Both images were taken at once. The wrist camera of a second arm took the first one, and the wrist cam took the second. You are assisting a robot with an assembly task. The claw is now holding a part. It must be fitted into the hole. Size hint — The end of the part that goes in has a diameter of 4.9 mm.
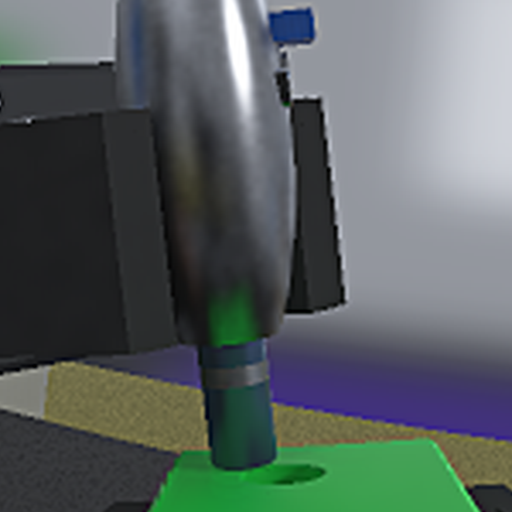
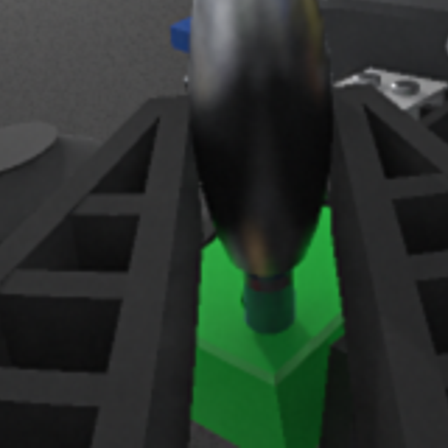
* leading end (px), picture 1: (244, 460)
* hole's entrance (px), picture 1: (282, 473)
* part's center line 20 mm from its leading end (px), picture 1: (212, 188)
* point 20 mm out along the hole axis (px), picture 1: (269, 188)
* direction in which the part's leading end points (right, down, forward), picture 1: [0.12, 0.99, -0.07]
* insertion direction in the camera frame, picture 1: [0.05, 0.99, -0.12]
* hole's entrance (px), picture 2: (267, 295)
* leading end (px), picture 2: (270, 319)
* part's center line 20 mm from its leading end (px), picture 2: (263, 159)
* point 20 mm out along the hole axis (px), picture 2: (242, 140)
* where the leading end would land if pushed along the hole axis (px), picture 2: (270, 321)
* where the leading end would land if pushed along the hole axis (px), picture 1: (244, 465)

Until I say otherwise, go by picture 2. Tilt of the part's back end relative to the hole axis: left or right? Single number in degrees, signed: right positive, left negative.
5

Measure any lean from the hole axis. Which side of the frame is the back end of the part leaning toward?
Right

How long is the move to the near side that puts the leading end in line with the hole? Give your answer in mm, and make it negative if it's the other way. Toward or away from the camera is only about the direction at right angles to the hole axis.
-4.0
